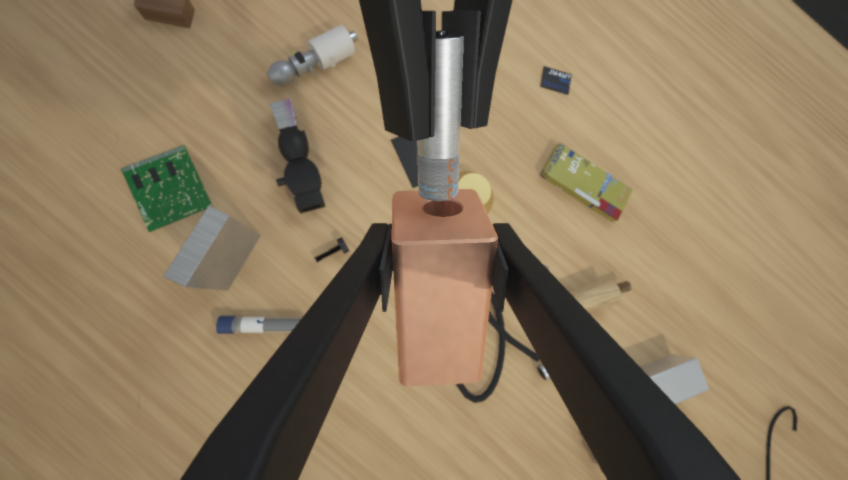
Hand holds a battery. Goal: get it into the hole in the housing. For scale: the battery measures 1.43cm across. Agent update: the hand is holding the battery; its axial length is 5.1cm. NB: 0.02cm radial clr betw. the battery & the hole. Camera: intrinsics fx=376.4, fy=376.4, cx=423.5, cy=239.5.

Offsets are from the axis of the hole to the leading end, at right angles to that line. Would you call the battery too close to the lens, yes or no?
Yes
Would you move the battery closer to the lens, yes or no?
No
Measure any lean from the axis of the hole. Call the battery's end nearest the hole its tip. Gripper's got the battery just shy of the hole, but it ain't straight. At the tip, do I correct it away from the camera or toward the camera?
Toward
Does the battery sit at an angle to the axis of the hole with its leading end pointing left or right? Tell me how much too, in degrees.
right, 1°
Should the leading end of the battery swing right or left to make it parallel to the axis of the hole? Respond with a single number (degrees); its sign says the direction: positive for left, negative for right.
1
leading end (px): [438, 193]
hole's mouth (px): [442, 206]
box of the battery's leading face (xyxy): [418, 184, 458, 202]
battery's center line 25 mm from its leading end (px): [438, 123]
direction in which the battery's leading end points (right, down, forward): [0.02, 0.84, 0.54]
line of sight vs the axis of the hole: 64°
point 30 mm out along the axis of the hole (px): [444, 125]
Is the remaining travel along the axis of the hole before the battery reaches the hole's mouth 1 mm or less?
no
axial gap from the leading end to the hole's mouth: 6.2 mm
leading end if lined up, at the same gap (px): [442, 191]
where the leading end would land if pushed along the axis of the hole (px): [437, 208]
